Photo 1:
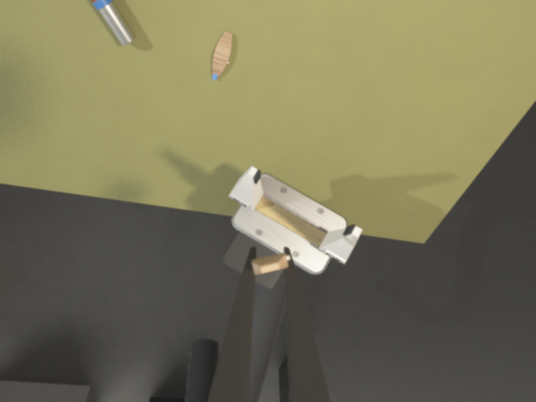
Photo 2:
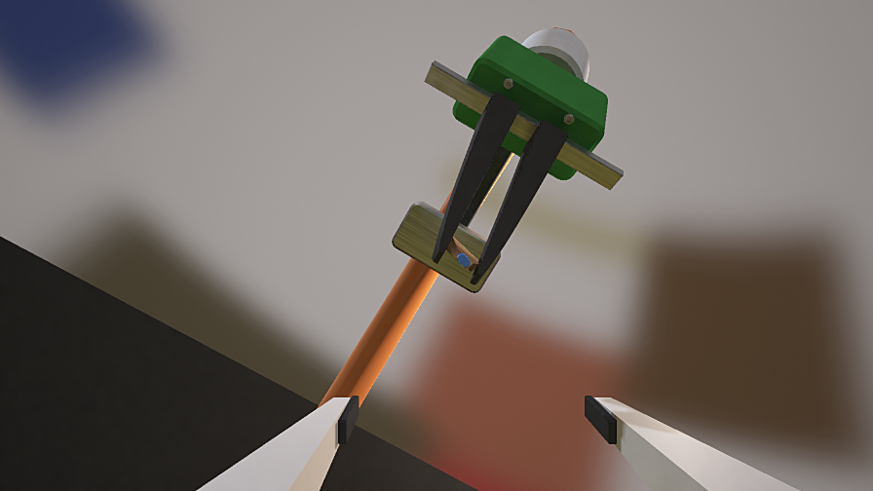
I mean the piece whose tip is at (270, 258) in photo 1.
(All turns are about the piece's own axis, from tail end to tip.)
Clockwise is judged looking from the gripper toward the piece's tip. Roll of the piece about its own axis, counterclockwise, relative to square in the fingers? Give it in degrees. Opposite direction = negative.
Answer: 13.3
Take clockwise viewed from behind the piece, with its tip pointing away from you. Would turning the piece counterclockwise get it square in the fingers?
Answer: no
